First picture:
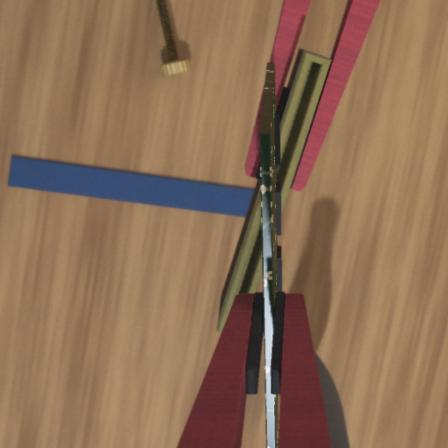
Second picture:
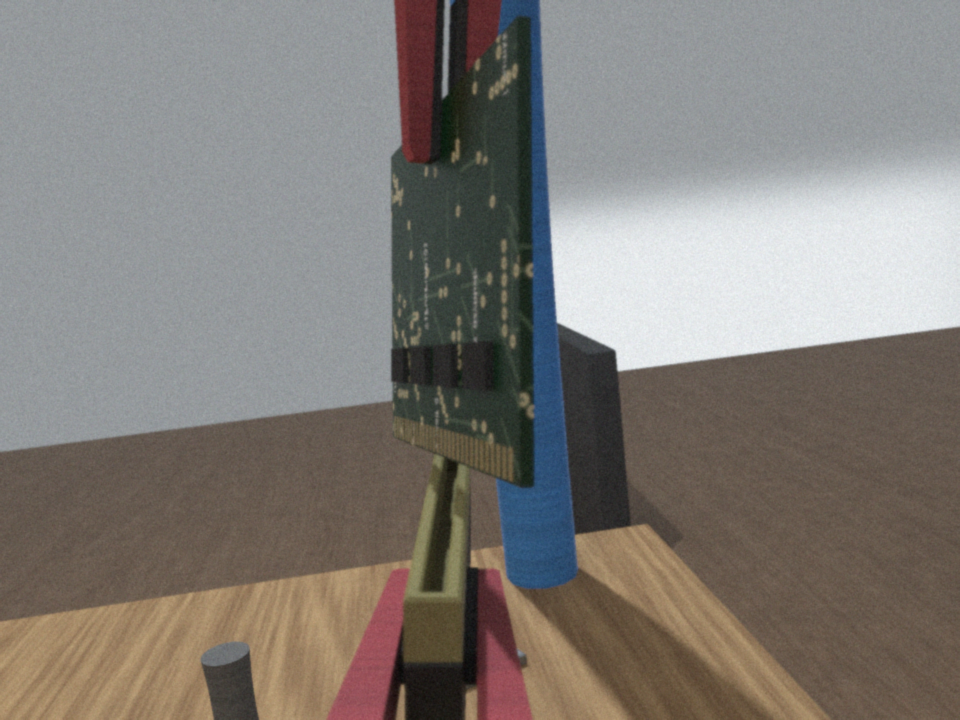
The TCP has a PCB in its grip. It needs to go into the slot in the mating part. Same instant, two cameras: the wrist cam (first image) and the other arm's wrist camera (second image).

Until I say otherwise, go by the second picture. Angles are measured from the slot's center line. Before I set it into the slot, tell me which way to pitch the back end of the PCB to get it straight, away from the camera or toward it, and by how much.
Toward the camera by 9°

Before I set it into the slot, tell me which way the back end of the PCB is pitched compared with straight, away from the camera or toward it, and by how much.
Away from the camera by 9°
